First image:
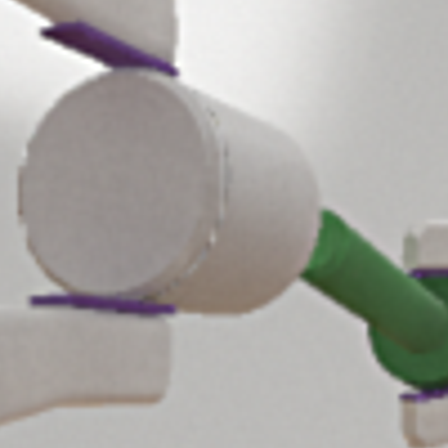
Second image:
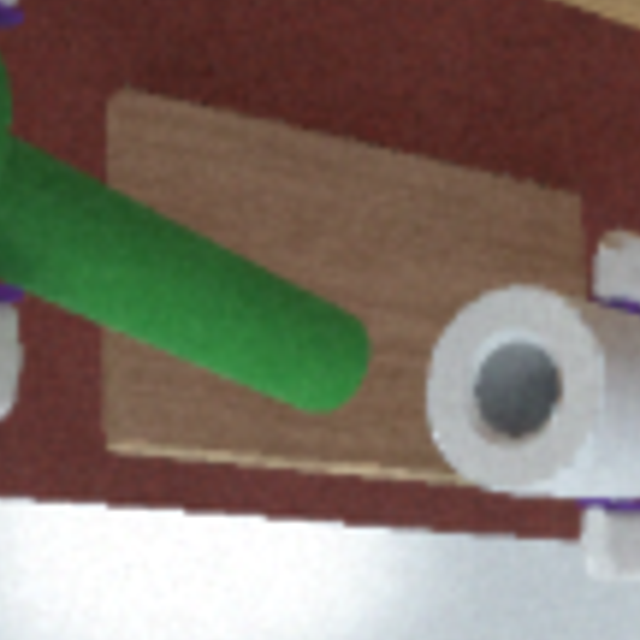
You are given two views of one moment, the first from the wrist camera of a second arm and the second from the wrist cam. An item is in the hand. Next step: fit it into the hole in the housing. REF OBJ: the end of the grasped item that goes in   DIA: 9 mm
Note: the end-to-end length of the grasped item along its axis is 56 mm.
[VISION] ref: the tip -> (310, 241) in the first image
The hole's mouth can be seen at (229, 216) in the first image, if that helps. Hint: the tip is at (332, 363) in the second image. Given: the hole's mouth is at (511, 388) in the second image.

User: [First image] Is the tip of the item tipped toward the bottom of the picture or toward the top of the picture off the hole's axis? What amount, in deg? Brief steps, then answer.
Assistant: Tip at (310, 241)
50 mm back along its center line: (425, 327)
If it were straight, that would be at (427, 274)
The difference has a component of 51.8 px toward the bottom of the picture
At about 6.49 px/mm, that's 51.8 / 6.49 = 8.0 mm
Its rear end leans asin(8.0 / 50) = 9° that way, so its tip points toward the top of the picture
So: 9° up
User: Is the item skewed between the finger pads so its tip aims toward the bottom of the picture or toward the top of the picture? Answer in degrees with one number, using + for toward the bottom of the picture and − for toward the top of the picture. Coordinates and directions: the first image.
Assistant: -15
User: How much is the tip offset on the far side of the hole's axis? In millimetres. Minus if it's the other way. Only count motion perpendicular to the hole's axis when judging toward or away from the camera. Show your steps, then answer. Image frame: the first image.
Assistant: The first image: tip at (310, 241), hole at (229, 216)
The second image: tip at (332, 363), hole at (511, 388)
Let g be the gap along the axis, d the offset away from the first image's camera, and s the offset downward in the first image
s ≈ 0.2 mm
In the first image it looks 10.3 mm out along the axis: 0.44 g - 0.9 d = 10.3
In the second image it looks 15.3 mm out along the axis: 0.5 g + 0.78 d + 0.37 s = 15.3
Solving: g = 27.4 mm, d = 2.0 mm
So: 2.0
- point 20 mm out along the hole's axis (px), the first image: (302, 236)
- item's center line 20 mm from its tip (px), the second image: (185, 294)
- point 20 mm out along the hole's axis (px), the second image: (398, 368)
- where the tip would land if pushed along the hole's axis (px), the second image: (495, 391)
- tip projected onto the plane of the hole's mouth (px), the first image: (213, 213)
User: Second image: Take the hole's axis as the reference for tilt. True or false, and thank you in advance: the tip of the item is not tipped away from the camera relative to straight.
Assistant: True
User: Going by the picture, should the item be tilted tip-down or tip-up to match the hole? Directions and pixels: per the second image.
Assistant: tip-up
